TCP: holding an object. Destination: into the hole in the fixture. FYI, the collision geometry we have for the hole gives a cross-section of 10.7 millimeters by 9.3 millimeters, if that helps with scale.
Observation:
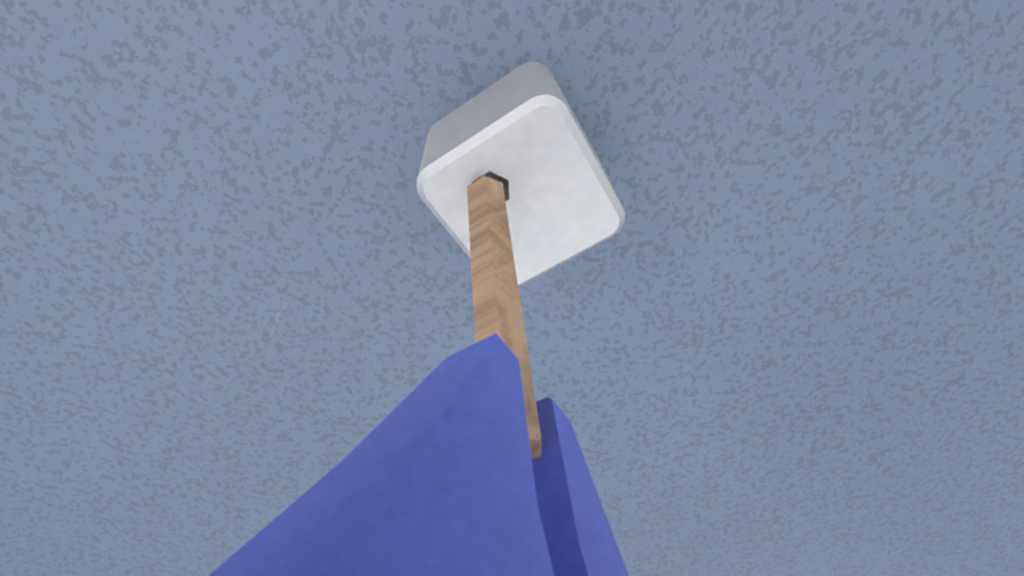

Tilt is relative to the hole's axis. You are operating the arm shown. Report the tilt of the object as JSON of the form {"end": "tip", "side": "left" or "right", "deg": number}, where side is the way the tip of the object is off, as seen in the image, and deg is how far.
{"end": "tip", "side": "left", "deg": 2.6}
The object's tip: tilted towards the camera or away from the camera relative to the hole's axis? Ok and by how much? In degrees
7.3° towards
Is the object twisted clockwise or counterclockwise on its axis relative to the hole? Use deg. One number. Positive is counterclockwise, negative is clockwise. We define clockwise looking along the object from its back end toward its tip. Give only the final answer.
+1.6
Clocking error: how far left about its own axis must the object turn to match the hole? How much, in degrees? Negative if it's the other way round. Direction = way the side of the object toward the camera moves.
-1.6
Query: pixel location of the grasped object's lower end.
[485, 192]
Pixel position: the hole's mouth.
[490, 190]
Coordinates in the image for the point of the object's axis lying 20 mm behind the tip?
[490, 241]
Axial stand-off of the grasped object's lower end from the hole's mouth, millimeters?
0.8 mm
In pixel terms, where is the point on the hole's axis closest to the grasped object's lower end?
[490, 192]
